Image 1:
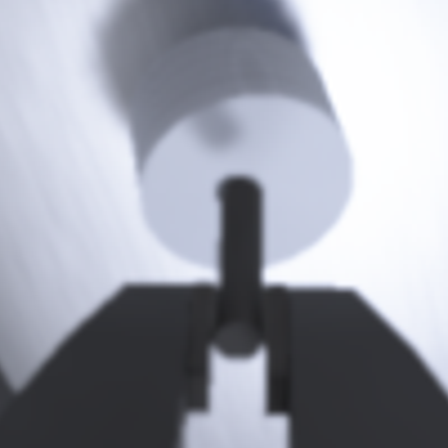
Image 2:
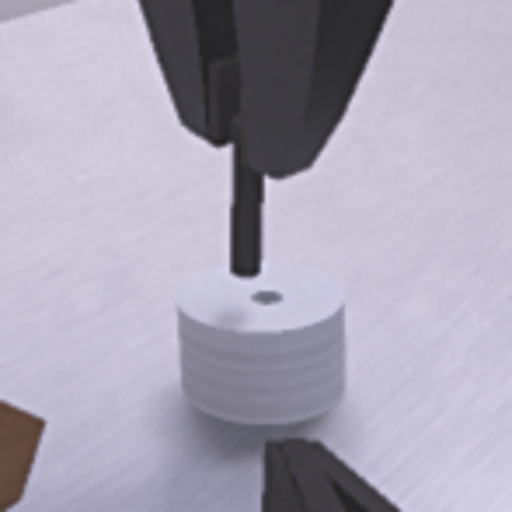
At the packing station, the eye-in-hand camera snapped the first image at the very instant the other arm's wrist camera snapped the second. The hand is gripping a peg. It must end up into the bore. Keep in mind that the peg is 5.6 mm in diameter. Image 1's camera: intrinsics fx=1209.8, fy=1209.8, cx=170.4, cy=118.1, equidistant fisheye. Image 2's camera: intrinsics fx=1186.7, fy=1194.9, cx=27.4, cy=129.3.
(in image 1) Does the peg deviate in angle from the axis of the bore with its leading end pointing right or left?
right
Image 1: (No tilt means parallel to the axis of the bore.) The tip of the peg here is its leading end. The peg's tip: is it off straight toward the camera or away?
Away, by 6°.
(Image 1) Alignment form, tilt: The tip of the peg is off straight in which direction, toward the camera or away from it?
The tip is off straight by 6° away from the camera.
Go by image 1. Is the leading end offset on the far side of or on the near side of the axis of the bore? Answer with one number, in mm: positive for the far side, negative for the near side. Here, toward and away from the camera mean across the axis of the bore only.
-5
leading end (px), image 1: [242, 192]
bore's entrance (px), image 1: [235, 190]
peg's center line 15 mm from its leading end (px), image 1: [240, 262]
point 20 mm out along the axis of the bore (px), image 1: [259, 288]
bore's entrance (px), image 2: [267, 297]
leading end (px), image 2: [245, 270]
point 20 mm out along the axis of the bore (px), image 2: [263, 192]
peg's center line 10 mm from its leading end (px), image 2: [246, 221]
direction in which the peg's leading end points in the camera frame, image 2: [0.06, 0.89, 0.45]
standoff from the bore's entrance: 7 mm
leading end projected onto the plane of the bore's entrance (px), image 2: [247, 305]
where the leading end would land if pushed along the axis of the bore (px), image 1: [234, 162]
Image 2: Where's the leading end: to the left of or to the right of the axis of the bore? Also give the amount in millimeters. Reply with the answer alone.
4 mm left
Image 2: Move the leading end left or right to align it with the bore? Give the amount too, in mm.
4 mm right
